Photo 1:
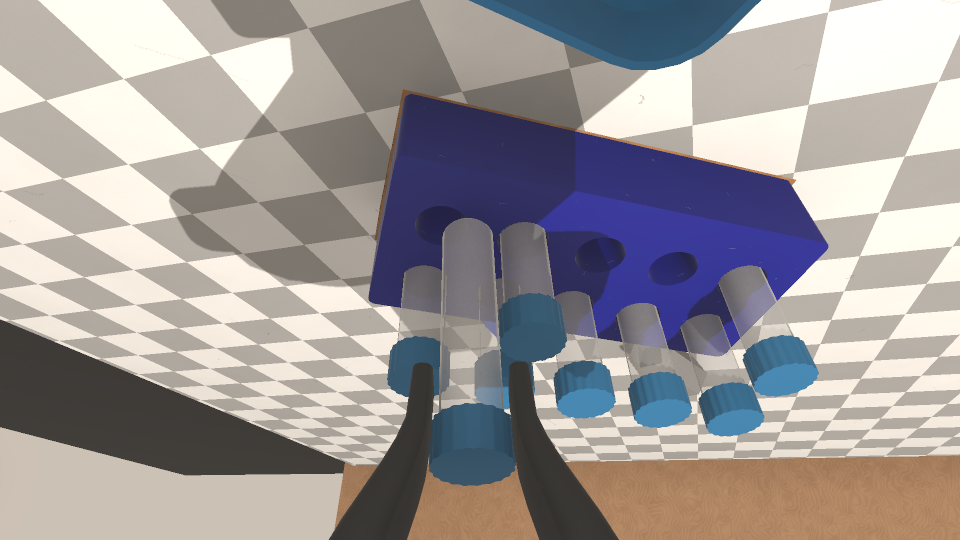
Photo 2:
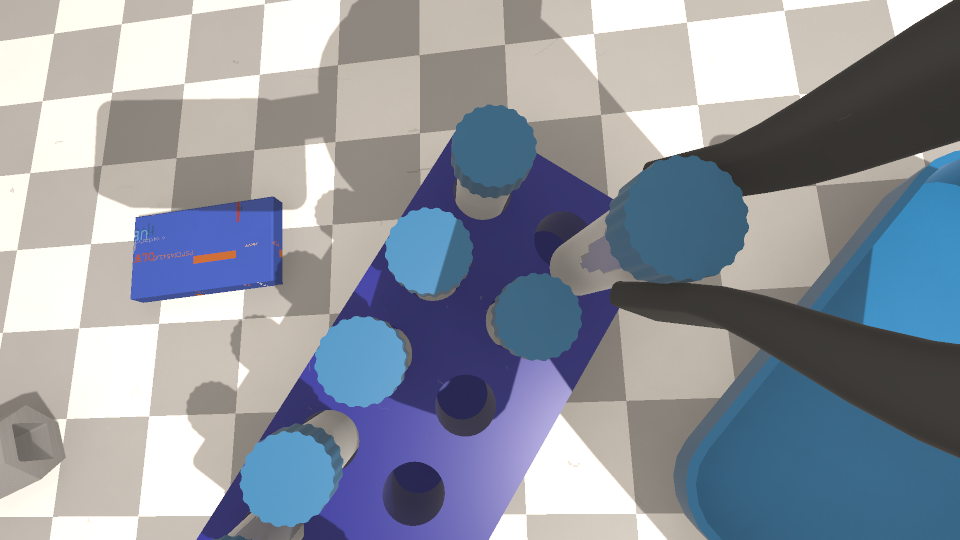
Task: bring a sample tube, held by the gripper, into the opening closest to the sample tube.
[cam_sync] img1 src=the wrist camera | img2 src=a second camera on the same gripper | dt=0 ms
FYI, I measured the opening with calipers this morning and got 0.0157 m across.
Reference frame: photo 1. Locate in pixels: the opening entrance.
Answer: [441, 226]

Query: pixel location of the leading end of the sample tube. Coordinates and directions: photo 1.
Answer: [467, 234]

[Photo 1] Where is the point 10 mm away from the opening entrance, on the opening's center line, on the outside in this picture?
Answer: [440, 249]

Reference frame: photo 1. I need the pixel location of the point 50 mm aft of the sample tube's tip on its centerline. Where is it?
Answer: [470, 388]

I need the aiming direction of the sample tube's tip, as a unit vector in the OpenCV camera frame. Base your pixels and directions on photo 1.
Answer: [-0.03, -0.73, 0.69]

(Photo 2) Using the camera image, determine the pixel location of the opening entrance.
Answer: [563, 239]

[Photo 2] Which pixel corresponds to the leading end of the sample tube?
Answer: [576, 268]

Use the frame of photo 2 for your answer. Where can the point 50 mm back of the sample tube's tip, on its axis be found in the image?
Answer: [642, 237]

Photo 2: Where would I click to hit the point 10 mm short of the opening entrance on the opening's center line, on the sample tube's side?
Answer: [571, 233]

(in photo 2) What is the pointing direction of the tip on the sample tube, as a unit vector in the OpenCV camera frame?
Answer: [-0.06, 0.10, 0.99]

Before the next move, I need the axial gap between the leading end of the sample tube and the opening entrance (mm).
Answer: 8 mm

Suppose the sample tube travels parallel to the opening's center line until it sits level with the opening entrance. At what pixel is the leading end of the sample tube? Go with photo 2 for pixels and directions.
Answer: [569, 271]

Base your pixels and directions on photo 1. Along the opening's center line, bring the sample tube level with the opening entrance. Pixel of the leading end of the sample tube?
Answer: [467, 215]

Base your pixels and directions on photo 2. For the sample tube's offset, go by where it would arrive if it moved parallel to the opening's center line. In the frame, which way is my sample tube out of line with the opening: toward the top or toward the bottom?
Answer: bottom

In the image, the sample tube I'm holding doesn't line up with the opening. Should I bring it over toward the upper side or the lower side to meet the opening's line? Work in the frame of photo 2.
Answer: upper
